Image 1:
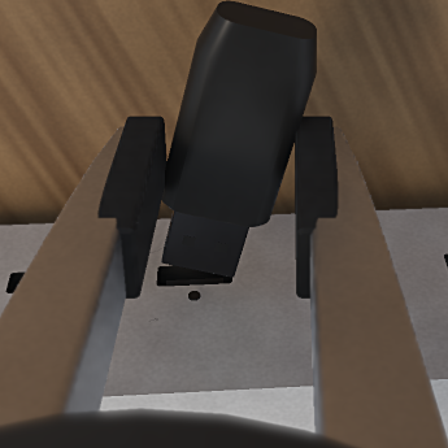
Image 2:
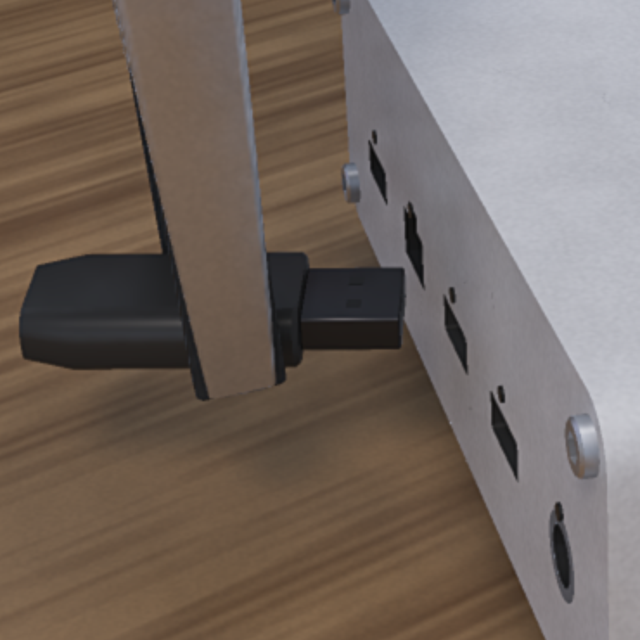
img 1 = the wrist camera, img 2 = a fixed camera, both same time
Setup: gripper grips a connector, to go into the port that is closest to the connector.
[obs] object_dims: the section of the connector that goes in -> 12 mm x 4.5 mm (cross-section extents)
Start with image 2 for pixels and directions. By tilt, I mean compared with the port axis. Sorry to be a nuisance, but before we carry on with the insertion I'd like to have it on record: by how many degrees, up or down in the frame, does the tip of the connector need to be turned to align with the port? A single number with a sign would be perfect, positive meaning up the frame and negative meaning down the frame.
+7°
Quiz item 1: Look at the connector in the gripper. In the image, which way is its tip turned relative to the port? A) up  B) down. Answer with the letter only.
B
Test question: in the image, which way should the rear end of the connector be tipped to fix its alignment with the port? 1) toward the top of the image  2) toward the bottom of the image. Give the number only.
2
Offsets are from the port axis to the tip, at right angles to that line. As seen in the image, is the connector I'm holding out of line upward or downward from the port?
upward
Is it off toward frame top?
Yes
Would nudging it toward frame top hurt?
Yes
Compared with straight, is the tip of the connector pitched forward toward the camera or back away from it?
The tip is pitched forward toward the camera.
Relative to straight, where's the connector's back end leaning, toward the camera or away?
It's leaning away from the camera.
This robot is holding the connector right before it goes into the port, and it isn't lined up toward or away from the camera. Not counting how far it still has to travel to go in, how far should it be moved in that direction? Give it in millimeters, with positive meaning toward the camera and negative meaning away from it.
-1.1 mm
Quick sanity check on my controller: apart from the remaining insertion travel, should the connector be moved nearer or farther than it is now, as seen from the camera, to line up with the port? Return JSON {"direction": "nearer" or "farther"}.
{"direction": "farther"}
